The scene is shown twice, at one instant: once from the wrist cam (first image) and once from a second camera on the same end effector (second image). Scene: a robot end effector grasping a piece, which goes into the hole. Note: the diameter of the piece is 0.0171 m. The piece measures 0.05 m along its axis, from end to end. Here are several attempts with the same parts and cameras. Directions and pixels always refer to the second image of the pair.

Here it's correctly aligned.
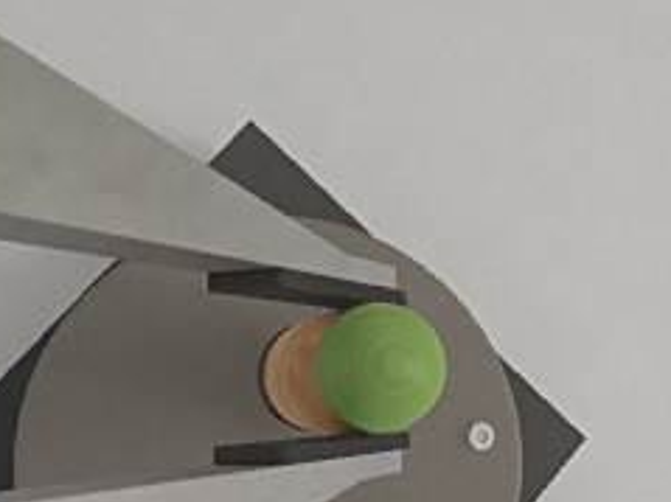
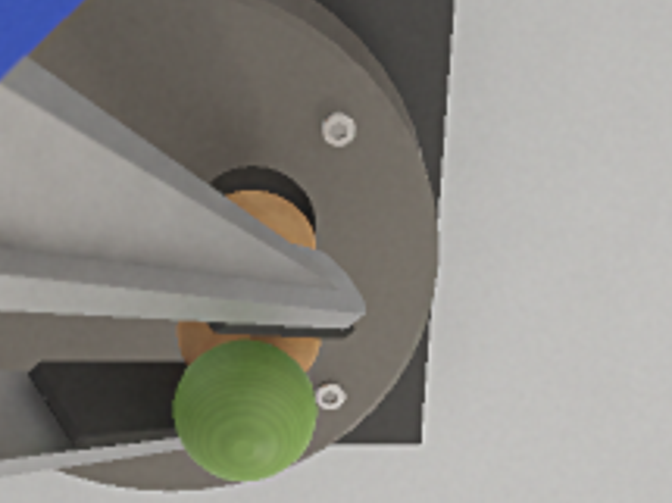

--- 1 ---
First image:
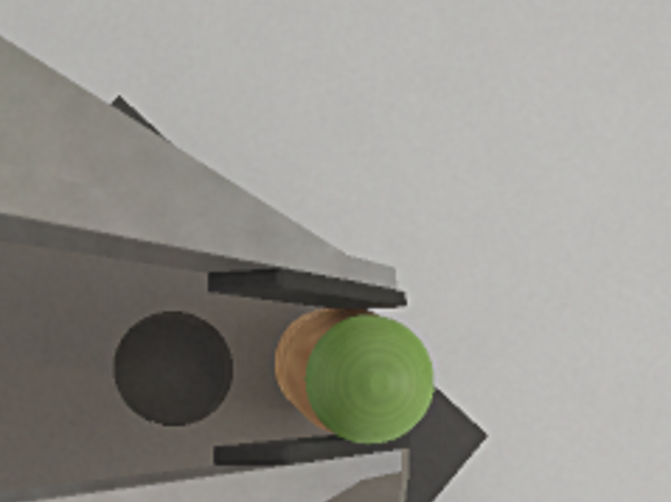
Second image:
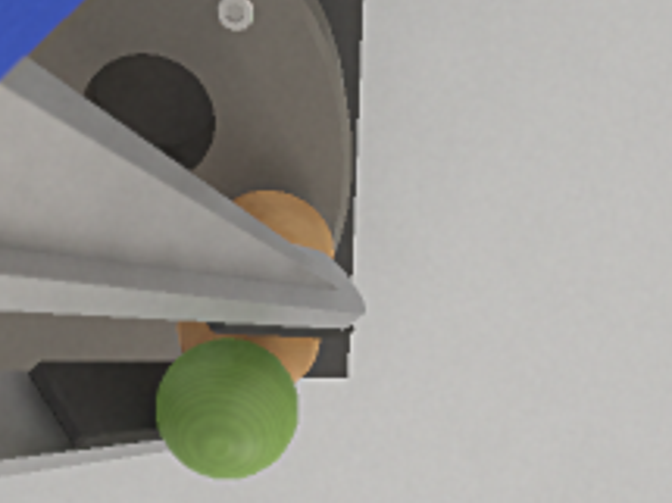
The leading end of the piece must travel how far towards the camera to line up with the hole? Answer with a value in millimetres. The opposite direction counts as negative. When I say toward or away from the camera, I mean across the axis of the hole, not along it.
14
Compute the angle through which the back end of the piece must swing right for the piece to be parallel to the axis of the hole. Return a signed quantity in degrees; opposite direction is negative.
6
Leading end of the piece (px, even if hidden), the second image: (271, 248)
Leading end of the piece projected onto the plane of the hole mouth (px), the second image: (271, 240)

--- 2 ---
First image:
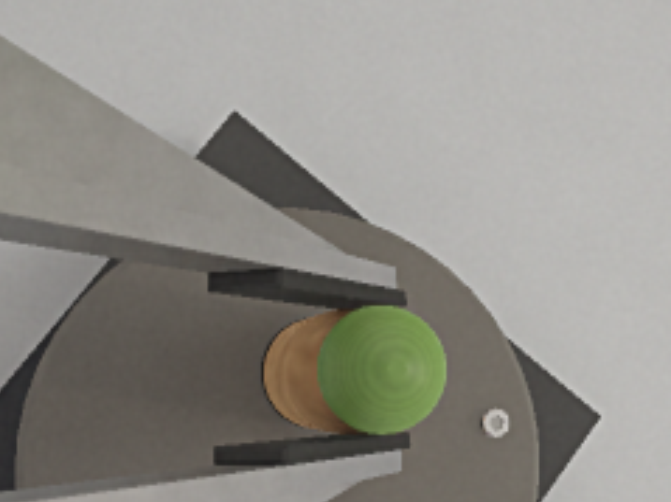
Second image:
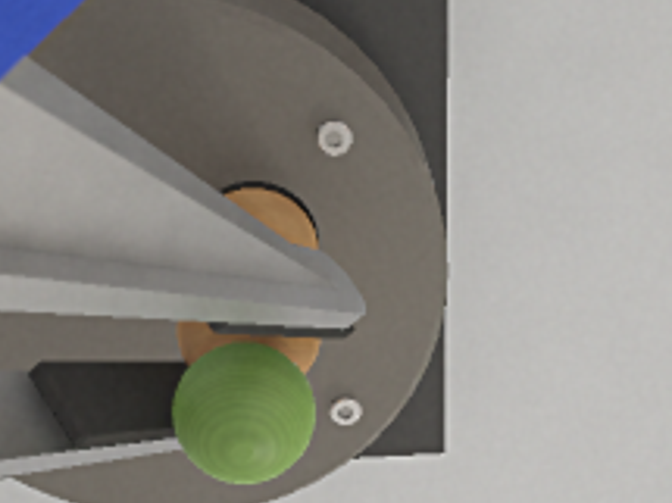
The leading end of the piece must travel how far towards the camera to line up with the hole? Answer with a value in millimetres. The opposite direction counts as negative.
0
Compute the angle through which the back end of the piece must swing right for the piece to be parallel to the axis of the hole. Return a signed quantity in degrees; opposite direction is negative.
1
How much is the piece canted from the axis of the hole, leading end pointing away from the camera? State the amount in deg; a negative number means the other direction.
-1
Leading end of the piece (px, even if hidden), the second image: (254, 246)
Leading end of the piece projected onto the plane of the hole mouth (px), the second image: (254, 241)

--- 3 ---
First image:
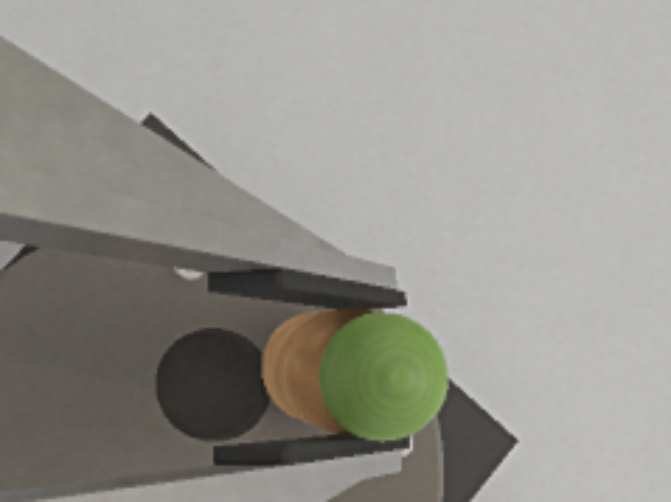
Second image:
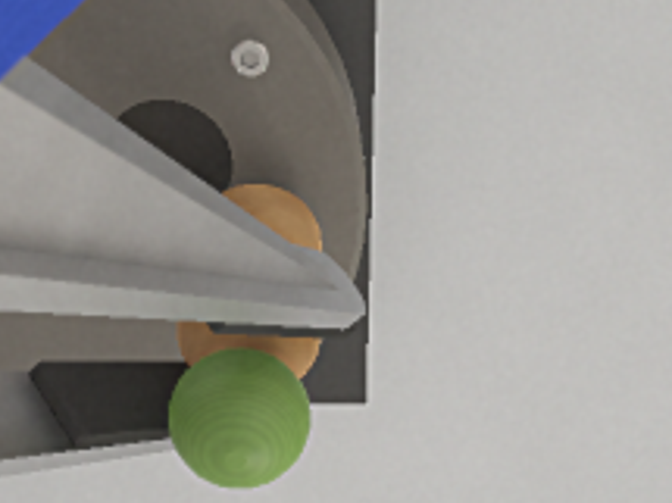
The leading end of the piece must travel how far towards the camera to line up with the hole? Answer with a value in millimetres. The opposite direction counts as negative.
8
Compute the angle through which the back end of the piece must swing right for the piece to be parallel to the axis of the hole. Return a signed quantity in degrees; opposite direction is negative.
1
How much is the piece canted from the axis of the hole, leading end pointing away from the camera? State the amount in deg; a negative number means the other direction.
-3
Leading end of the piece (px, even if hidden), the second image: (258, 240)
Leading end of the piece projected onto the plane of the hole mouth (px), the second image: (258, 230)

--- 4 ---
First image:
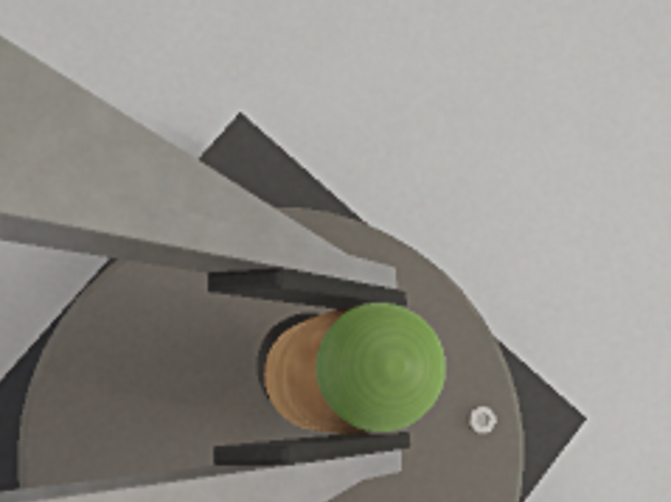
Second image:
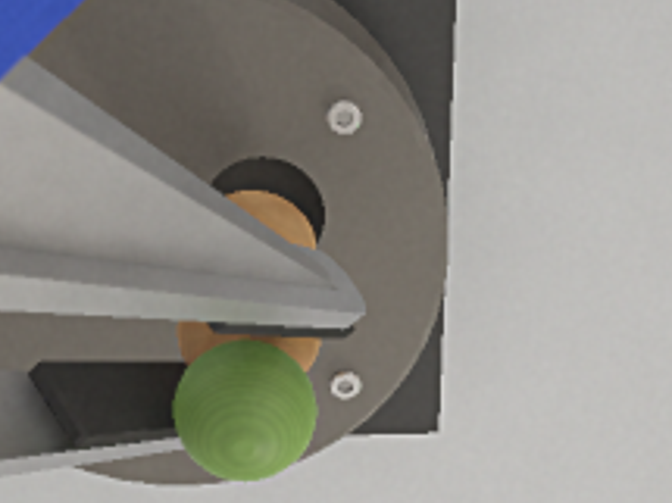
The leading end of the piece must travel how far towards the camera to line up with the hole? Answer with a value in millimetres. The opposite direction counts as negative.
1
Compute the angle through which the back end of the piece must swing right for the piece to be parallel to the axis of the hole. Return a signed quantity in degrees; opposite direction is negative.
0
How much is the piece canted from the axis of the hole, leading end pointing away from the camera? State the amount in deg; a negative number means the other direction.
0
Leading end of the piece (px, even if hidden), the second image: (253, 248)
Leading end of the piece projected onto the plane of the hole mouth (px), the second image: (254, 222)
